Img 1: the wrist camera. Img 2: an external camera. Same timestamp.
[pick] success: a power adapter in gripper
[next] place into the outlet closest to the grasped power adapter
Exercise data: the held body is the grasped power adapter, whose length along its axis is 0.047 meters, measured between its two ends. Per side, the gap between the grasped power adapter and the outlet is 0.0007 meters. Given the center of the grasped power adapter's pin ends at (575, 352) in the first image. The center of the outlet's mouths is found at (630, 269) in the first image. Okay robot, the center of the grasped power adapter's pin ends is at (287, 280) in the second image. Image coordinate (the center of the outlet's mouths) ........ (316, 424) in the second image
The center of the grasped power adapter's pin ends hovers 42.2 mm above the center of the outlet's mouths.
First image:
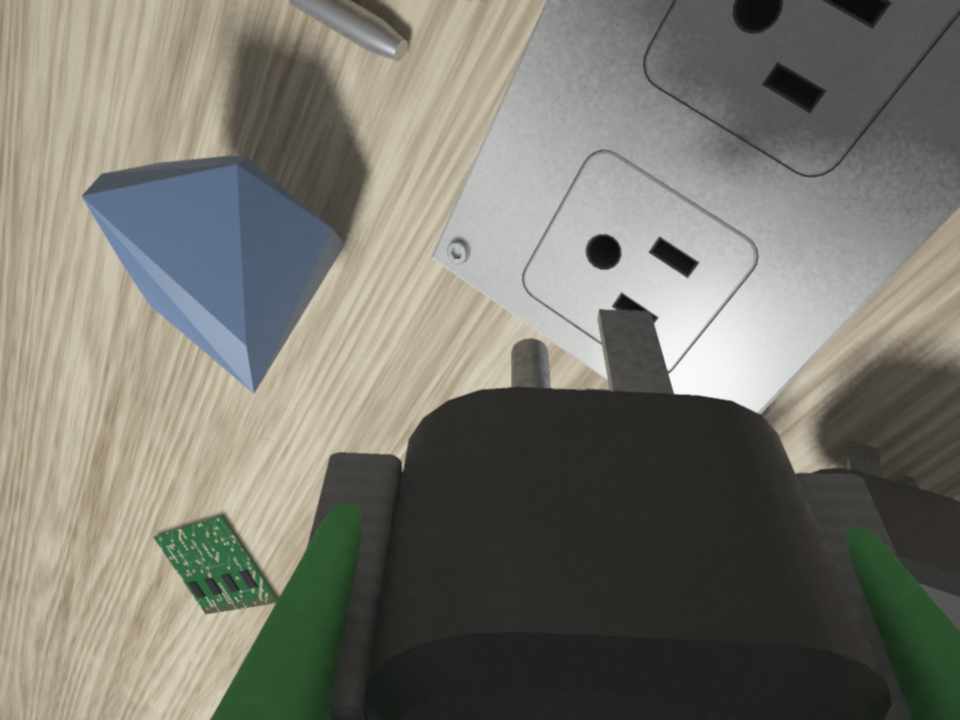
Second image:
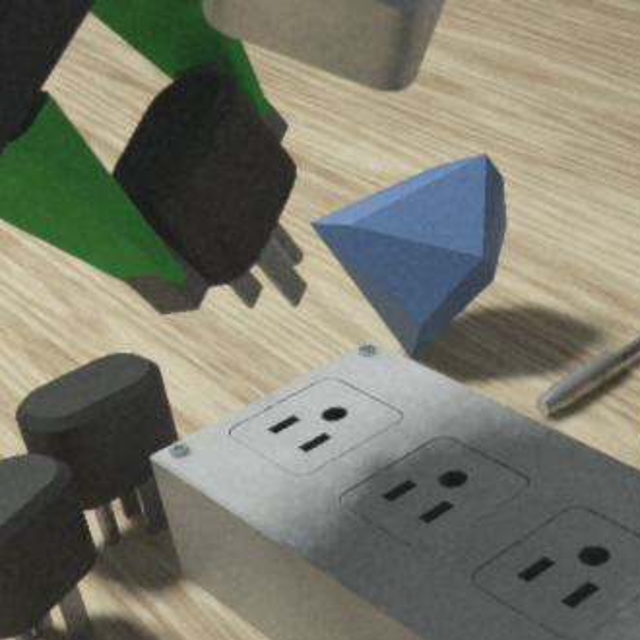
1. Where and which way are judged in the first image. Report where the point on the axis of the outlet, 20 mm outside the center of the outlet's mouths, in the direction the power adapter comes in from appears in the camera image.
(598, 306)
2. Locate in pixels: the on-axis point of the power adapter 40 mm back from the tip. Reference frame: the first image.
(611, 655)
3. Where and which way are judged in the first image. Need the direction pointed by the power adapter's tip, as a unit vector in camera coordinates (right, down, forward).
[0.03, -0.62, 0.78]
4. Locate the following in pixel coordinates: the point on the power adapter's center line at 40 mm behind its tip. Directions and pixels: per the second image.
(186, 157)
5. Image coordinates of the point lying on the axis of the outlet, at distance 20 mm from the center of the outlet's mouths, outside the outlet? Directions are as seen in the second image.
(302, 355)
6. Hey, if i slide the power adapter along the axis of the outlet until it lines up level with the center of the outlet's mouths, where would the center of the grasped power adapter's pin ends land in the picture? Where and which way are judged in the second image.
(317, 432)
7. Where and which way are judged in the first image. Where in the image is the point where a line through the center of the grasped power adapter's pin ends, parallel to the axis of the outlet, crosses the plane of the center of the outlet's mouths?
(650, 261)
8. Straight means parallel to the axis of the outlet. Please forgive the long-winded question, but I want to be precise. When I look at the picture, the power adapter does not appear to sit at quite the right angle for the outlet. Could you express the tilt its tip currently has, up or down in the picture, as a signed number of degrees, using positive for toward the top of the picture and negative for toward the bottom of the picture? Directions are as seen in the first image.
+12°
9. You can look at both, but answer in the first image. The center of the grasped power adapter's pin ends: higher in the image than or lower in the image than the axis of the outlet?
higher
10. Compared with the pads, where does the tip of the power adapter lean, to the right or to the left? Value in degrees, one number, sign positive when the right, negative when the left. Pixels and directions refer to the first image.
0
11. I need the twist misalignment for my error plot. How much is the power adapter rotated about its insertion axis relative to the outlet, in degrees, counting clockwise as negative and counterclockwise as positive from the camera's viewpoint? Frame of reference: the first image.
22°
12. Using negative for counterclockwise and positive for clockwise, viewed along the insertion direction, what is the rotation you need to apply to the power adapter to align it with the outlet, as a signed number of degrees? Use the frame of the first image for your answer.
+22°
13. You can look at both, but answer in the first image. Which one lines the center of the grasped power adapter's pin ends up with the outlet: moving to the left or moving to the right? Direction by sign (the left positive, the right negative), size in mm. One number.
+4
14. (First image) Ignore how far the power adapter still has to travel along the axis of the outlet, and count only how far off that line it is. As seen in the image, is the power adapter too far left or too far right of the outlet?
Too far right
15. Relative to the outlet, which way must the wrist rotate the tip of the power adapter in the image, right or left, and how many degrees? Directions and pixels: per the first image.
Right, 23 degrees
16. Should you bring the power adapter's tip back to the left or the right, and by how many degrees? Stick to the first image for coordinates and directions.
The right, 23°
